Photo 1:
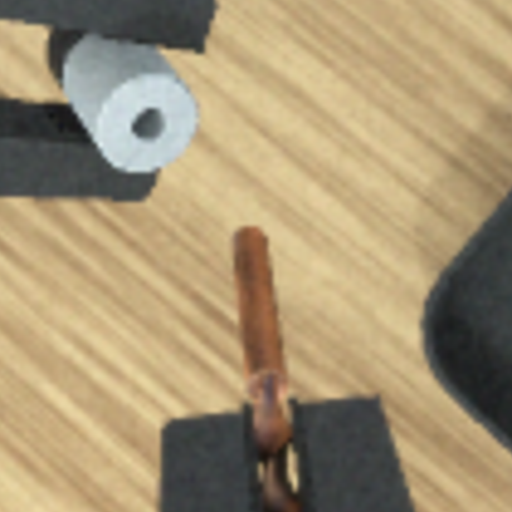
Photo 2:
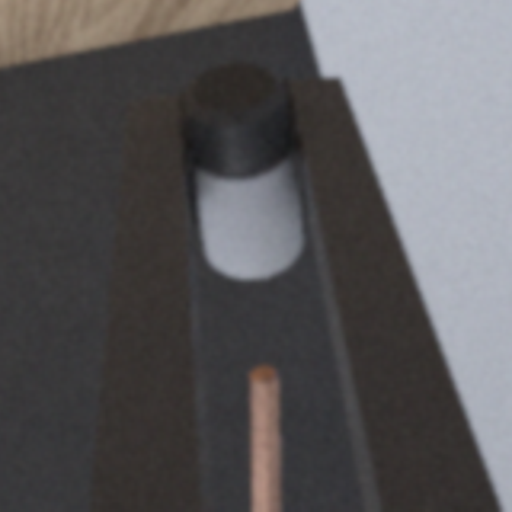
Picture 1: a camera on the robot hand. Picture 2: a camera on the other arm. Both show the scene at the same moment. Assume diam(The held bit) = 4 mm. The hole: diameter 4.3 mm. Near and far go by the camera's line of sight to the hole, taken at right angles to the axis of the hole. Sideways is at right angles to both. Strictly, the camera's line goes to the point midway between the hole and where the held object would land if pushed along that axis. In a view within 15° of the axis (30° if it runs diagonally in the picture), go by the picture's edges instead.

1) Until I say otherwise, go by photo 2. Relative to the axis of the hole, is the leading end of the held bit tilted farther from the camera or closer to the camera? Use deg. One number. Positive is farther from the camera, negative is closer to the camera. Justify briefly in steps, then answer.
Leading end at (264, 372)
10 mm back along its center line: (265, 442)
If it were straight, that would be at (271, 426)
The difference has a component of 17.2 px closer to the camera
At about 6.09 px/mm, that's 17.2 / 6.09 = 2.8 mm
Its back end leans asin(2.8 / 10) = 16° that way, so its leading end points farther from the camera
Answer: 16
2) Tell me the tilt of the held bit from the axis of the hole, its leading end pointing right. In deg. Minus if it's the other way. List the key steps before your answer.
Leading end at (264, 372)
10 mm back along its center line: (265, 442)
If it were straight, that would be at (271, 426)
The difference has a component of 8.0 px left
At about 6.94 px/mm, that's 8.0 / 6.94 = 1.2 mm
Its back end leans asin(1.2 / 10) = 7° that way, so its leading end points right
Answer: 7
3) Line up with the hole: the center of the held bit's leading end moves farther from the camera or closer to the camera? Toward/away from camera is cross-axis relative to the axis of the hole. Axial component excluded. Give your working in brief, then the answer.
Photo 2: leading end at (264, 372), hole at (253, 244)
Photo 1: leading end at (249, 240), hole at (149, 124)
Let g be the gap along the axis, d the offset away from photo 2's camera, and s the offset to the right in photo 2
s ≈ -0.9 mm
In photo 2 it looks 16.8 mm out along the axis: 0.76 g - 0.65 d = 16.8
In photo 1 it looks 16.3 mm out along the axis: 0.54 g + 0.65 d - 0.53 s = 16.3
Solving: g = 25.1 mm, d = 3.5 mm
Answer: Closer
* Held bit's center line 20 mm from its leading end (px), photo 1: (263, 352)
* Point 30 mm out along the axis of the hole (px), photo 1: (240, 251)
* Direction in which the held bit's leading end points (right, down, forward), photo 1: [-0.06, -0.34, 0.94]
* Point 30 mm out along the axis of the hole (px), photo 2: (276, 418)
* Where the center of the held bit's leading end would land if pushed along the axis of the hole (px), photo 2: (244, 227)
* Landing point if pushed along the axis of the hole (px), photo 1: (172, 136)
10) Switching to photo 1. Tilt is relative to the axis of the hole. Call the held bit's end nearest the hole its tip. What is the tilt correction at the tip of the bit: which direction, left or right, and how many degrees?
Left, 15°
